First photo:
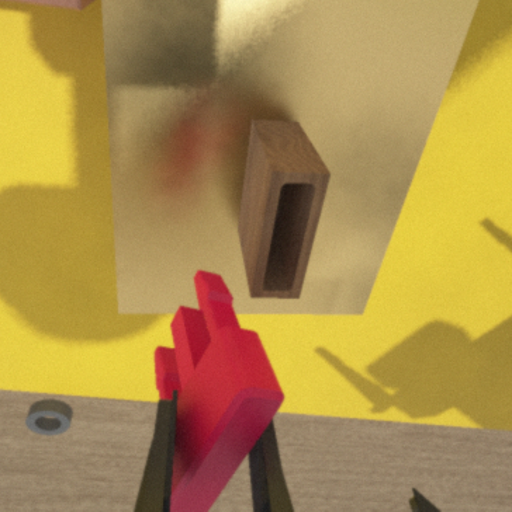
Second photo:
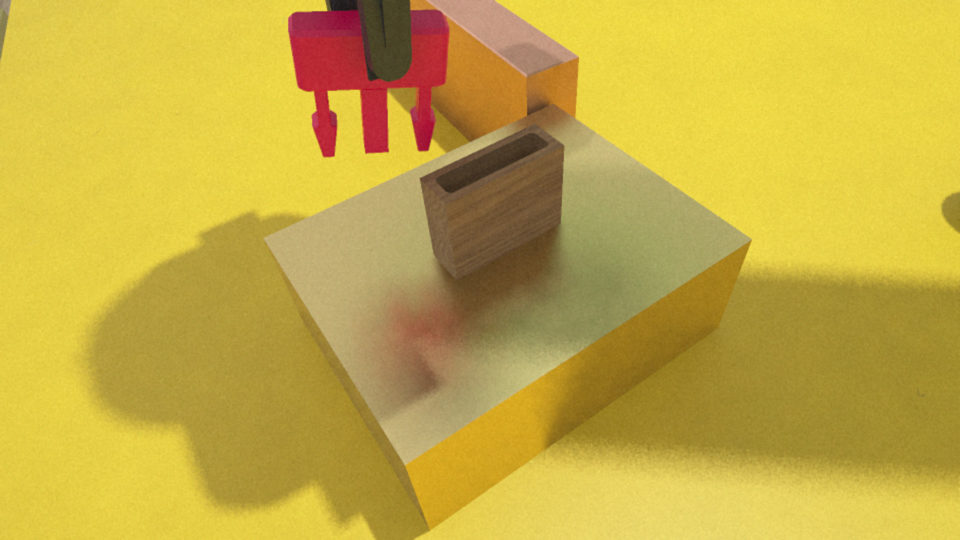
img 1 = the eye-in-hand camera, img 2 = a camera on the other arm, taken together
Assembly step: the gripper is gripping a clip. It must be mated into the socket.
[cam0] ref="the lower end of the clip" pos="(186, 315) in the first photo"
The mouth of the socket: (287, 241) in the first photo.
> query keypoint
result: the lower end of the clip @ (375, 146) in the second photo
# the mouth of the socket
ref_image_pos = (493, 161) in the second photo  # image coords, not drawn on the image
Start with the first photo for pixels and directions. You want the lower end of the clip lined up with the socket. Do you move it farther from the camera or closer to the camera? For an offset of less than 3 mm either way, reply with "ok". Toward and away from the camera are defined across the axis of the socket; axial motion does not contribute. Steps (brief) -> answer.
The first photo: leading end at (186, 315), socket at (287, 241)
The second photo: leading end at (375, 146), socket at (493, 161)
Let g be the gap along the axis, d the offset away from the first photo's camera, and s the offset to the right in the first photo
s ≈ -27.4 mm
In the first photo it looks 10.3 mm out along the axis: 0.66 g + 0.73 d + 0.15 s = 10.3
In the second photo it looks 6.3 mm out along the axis: 0.79 g - 0.43 d - 0.44 s = 6.3
Solving: g = 2.3 mm, d = 17.6 mm
So: closer
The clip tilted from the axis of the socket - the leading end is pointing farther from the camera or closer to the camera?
farther
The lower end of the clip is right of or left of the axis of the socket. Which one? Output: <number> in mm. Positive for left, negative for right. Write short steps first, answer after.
Leading end at (186, 315), socket at (287, 241)
Gap along the axis ≈ 2.5 mm
Pushed straight in, it lands at (186, 308)
Its miss has a component of 109.2 px left
Scale that way ≈ 3.99 px/mm
Offset = 109.2 / 3.99 = 27.4 mm
So: 27.4
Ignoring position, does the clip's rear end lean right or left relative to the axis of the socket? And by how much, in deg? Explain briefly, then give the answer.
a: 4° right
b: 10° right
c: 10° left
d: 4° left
Leading end at (186, 315)
30 mm back along its center line: (212, 427)
If it were straight, that would be at (187, 438)
The difference has a component of 26.9 px right
At about 5.16 px/mm, that's 26.9 / 5.16 = 5.2 mm
Its rear end leans asin(5.2 / 30) = 10° that way, so its leading end points left
So: b
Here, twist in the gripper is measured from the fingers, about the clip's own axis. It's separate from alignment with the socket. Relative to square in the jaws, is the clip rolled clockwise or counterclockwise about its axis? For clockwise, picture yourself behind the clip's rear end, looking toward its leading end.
clockwise
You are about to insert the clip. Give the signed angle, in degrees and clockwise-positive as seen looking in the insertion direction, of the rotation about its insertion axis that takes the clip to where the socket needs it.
-22°
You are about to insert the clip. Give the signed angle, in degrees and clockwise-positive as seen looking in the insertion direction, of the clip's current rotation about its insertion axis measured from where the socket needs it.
+22°
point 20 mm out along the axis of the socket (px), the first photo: (309, 306)
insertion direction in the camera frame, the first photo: [-0.06, -0.50, 0.86]
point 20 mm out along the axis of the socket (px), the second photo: (488, 95)
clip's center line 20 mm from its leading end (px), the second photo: (372, 83)
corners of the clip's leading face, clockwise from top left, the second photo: (321, 140), (425, 135), (429, 151), (322, 157)
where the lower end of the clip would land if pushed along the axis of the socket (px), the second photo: (377, 153)
